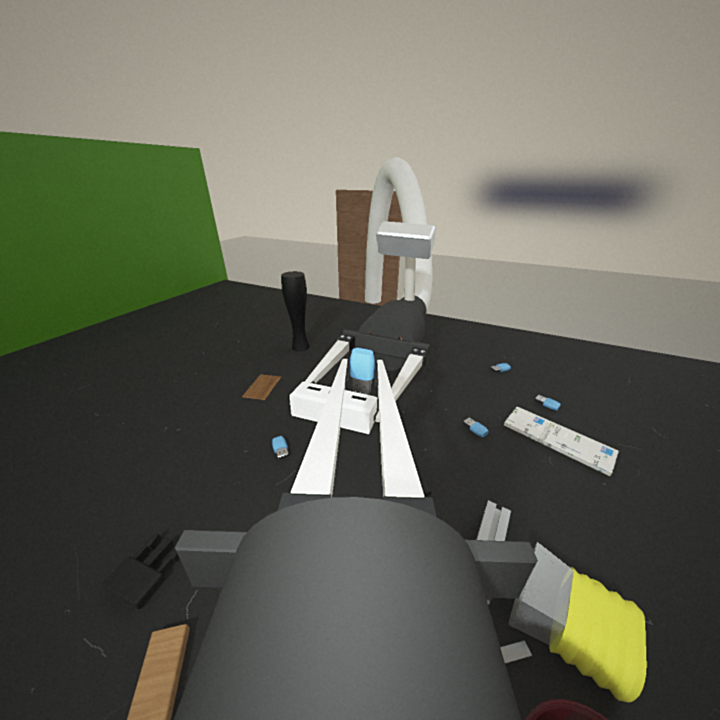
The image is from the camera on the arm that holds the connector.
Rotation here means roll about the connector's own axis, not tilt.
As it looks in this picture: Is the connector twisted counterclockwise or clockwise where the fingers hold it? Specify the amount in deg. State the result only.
19° clockwise

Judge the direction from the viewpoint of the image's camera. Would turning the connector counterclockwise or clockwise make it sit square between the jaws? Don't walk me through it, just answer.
Counterclockwise

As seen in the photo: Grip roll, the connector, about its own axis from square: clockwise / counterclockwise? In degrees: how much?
19° clockwise

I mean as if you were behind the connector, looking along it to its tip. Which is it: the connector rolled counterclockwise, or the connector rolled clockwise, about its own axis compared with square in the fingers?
Clockwise
